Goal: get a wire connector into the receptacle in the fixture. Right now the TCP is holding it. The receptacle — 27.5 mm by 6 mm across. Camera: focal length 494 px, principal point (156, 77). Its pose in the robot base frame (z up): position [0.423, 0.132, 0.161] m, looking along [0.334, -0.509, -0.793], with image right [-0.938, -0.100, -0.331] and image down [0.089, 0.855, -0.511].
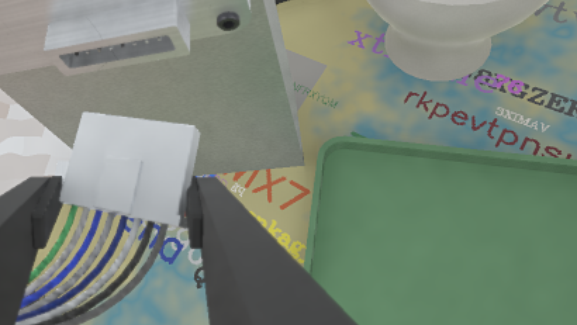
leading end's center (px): (140, 121)
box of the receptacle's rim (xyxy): [57, 34, 176, 68]
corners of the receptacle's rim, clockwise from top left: (57, 55), (168, 34), (176, 50), (69, 68)
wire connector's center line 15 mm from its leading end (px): (124, 188)
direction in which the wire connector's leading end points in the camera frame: [0.21, -0.92, 0.32]
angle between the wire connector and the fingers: 60°
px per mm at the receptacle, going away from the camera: 2.4
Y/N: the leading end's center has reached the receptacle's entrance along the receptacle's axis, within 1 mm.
no
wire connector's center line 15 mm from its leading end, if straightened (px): (136, 186)
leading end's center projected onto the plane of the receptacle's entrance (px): (143, 63)
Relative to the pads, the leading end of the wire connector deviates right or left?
right
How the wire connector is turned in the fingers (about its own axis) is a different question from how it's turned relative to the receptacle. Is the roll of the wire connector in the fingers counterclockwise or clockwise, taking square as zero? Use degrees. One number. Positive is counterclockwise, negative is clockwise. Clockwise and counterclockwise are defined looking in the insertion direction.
19
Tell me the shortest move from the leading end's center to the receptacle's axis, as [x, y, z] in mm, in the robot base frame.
[4.5, 0.3, 6.0]
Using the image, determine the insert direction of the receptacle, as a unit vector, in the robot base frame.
[0.07, -1.00, 0.00]
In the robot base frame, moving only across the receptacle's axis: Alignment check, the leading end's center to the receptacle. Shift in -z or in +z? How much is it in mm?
+z, 6 mm
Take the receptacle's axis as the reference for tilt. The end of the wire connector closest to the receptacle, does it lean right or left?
It leans right.
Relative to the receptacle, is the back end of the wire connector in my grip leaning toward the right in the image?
No
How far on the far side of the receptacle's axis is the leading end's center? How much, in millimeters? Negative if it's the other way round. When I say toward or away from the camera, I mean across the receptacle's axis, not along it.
4
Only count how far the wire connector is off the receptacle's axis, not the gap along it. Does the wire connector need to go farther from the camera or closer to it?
Closer to the camera, by 4 mm.
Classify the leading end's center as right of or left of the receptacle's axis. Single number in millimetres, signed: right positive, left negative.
7
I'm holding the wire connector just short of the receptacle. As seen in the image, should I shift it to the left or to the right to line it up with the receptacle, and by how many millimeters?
To the left, 7 mm
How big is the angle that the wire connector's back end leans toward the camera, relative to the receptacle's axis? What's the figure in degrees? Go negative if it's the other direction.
-14
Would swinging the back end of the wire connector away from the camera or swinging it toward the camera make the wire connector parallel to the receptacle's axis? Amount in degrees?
toward, 14°
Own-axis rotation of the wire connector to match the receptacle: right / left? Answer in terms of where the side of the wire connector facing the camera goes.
left
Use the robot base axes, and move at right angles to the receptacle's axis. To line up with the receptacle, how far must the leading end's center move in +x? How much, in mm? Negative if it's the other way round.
4
